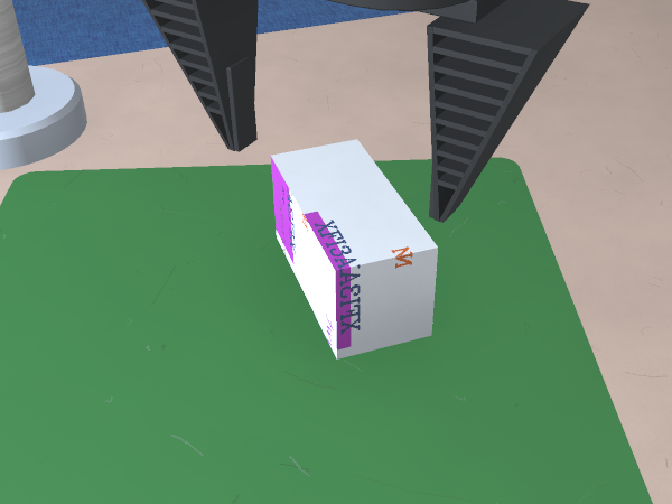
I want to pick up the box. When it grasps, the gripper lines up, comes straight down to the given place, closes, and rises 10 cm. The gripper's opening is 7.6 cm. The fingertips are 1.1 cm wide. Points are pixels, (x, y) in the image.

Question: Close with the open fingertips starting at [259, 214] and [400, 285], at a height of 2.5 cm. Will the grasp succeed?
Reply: No
